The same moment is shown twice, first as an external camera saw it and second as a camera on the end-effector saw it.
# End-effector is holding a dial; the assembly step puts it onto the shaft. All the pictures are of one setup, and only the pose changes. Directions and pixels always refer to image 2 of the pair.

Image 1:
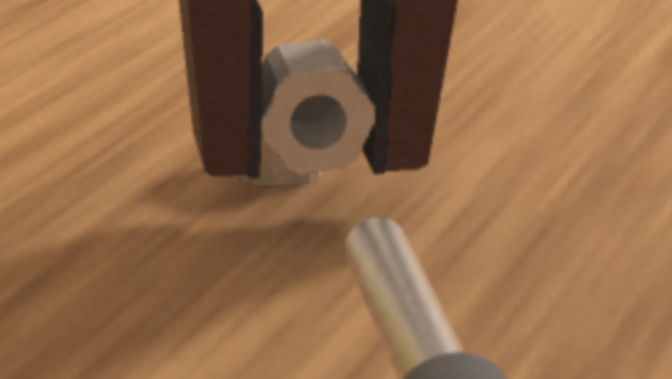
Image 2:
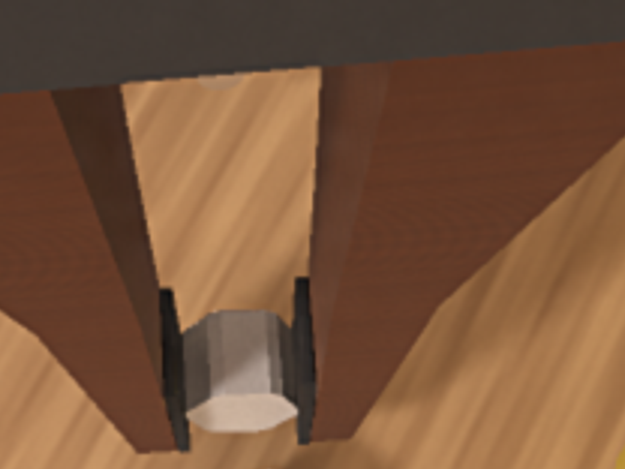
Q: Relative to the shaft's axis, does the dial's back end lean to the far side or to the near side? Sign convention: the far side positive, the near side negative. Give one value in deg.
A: 0
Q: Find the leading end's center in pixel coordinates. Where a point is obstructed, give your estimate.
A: (236, 332)

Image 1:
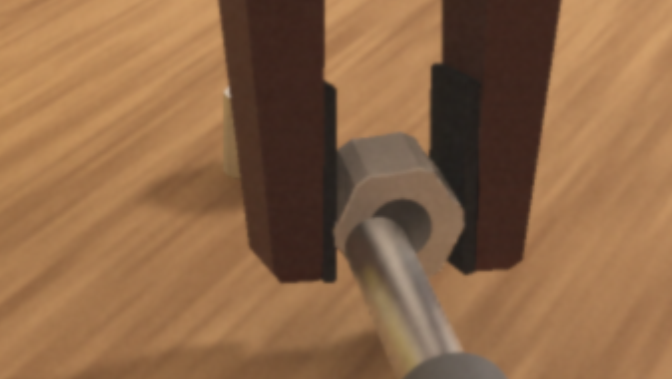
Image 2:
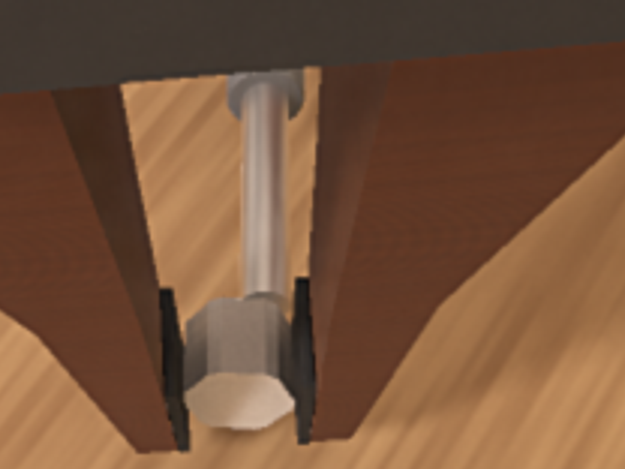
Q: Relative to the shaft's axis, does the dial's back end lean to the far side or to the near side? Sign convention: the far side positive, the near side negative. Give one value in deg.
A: 0
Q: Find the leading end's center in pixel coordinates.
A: (239, 327)

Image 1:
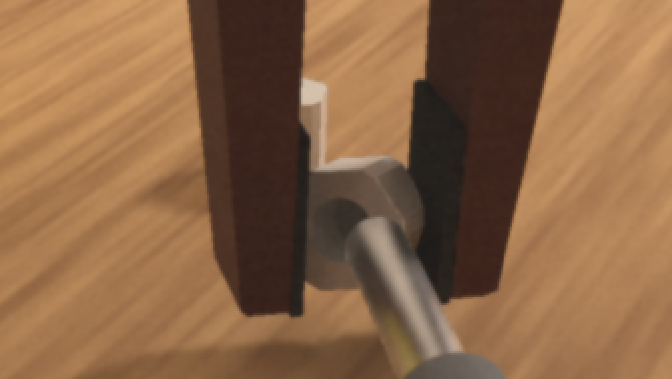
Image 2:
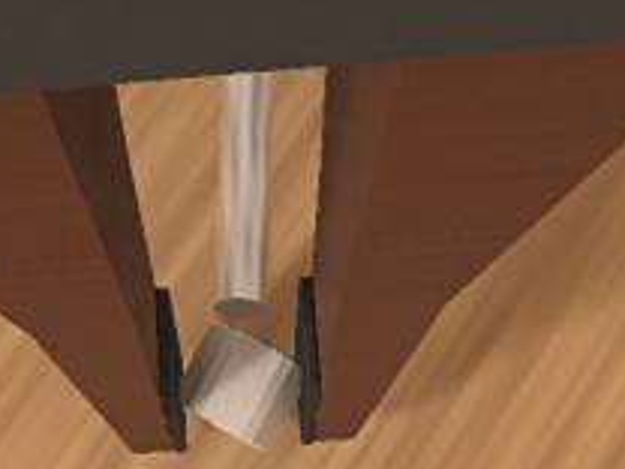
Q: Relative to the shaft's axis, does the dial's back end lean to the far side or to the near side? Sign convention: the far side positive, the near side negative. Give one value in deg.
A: 14
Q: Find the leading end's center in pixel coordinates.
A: (261, 347)

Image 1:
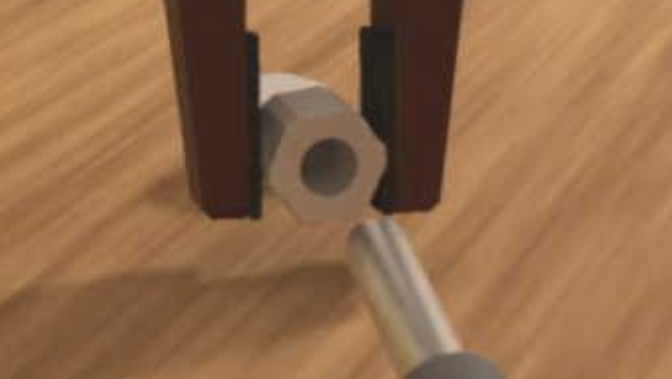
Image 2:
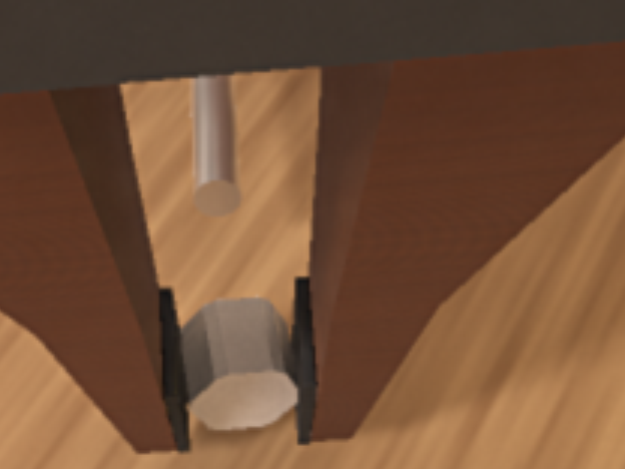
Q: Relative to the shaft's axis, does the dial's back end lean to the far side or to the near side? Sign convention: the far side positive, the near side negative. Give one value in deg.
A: 5
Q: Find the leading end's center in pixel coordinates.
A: (232, 328)
